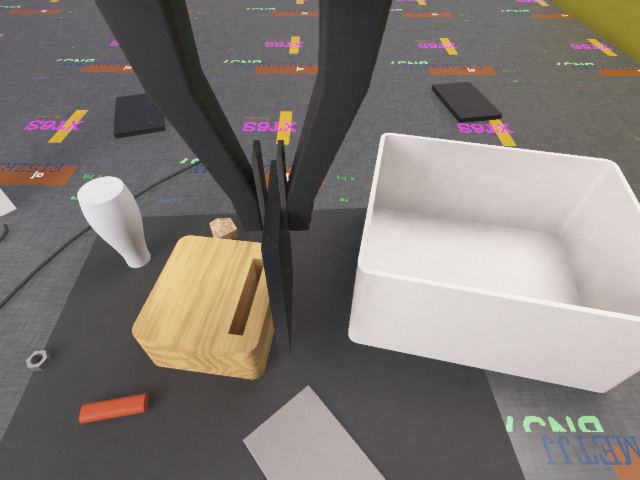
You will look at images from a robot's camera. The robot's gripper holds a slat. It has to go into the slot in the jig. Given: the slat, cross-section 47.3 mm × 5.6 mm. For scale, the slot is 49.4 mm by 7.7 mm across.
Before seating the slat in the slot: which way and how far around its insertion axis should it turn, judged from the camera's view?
clockwise 9°

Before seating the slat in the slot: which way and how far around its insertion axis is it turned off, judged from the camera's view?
counterclockwise 9°

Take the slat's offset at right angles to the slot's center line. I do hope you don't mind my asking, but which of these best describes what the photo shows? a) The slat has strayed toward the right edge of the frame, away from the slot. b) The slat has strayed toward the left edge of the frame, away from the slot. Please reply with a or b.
a

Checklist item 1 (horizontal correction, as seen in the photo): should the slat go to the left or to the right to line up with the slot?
Left

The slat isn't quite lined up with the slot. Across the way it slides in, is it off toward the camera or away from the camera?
toward

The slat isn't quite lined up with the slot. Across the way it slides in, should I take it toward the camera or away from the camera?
away

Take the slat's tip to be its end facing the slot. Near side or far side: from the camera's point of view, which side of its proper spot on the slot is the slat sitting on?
Near side
